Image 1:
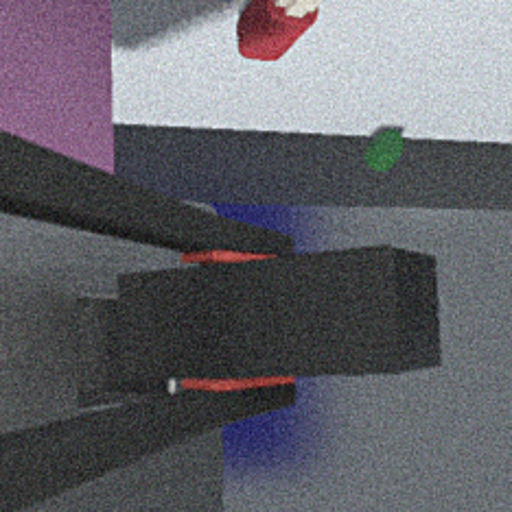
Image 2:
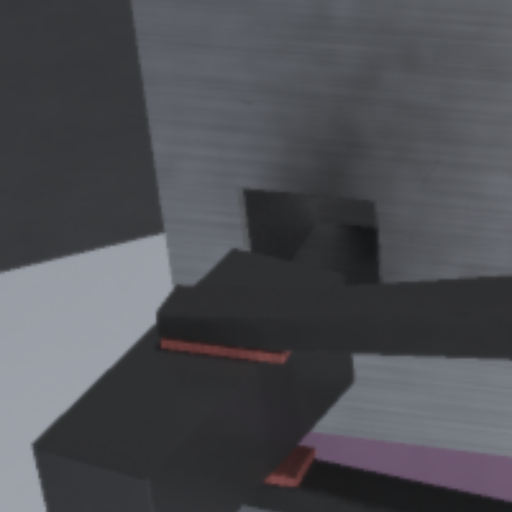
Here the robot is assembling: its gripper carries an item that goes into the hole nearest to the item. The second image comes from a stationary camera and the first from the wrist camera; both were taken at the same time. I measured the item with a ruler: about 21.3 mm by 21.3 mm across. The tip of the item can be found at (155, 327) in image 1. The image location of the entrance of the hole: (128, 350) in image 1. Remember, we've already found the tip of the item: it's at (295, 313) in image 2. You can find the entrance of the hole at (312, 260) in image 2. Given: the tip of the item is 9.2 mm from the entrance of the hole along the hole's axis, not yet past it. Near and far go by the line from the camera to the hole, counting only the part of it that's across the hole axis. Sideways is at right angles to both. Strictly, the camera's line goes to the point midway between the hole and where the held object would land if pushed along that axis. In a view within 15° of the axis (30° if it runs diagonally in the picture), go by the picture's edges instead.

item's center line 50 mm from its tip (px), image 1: (366, 313)
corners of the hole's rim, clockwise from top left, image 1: (79, 297), (170, 298), (172, 396), (81, 408)
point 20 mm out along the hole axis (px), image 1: (187, 351)
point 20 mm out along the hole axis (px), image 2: (272, 320)
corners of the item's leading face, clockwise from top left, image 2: (236, 249), (342, 274), (354, 377), (251, 351)
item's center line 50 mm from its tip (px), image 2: (135, 480)
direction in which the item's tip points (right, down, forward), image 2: [0.47, -0.64, 0.61]
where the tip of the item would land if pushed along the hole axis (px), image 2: (314, 286)
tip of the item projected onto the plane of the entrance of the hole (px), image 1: (129, 327)
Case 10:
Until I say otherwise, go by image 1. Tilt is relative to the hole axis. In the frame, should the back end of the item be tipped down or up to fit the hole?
down
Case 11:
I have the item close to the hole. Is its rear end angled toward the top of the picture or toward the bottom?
Top
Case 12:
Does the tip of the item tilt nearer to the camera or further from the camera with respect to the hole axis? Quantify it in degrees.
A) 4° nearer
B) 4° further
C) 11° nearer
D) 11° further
C
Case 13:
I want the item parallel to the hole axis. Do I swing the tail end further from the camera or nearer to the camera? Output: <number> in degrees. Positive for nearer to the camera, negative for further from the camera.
11
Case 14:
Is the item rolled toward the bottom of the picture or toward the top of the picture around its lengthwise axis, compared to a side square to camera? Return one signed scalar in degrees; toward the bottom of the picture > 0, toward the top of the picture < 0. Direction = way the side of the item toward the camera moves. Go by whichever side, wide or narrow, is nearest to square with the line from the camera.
-2
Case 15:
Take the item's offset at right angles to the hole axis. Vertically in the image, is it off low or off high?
High
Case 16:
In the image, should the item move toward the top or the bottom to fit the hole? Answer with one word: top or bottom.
bottom
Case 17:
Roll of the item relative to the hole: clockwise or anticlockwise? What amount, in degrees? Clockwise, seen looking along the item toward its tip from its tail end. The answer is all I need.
clockwise, 1°
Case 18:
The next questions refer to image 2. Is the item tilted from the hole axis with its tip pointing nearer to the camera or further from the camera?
nearer
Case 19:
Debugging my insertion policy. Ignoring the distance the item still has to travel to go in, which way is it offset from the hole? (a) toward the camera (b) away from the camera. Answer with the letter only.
b
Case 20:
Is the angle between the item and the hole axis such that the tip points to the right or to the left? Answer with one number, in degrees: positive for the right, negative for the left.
8
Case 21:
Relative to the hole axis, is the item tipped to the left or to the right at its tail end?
left
